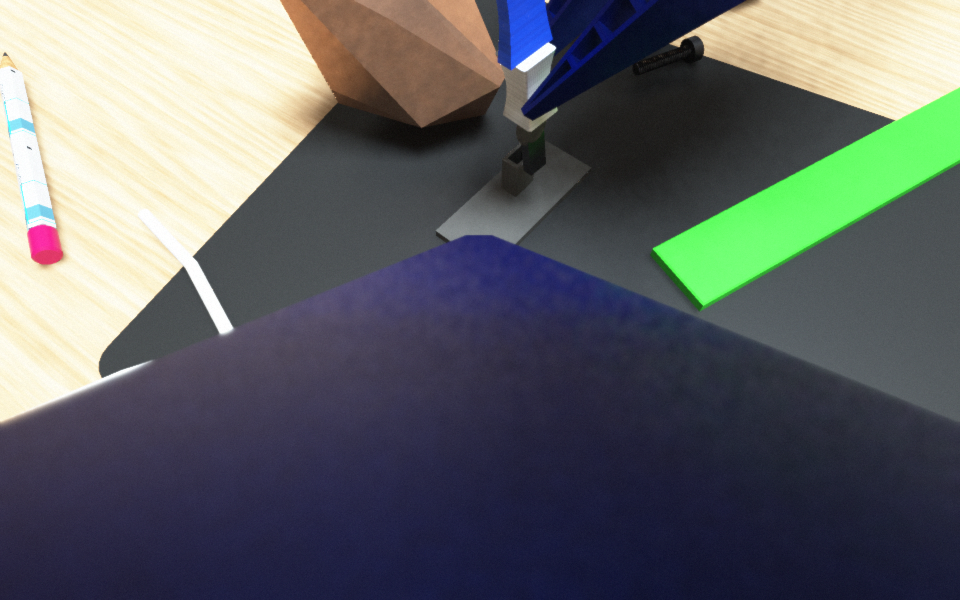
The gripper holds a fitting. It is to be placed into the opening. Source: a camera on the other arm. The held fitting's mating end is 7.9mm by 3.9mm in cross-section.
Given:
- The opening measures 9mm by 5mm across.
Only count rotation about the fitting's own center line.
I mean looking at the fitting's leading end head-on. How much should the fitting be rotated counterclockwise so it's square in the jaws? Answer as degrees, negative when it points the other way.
28

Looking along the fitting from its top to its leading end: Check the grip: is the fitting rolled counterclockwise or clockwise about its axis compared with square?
counterclockwise

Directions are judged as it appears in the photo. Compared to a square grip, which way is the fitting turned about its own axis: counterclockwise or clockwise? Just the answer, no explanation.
counterclockwise
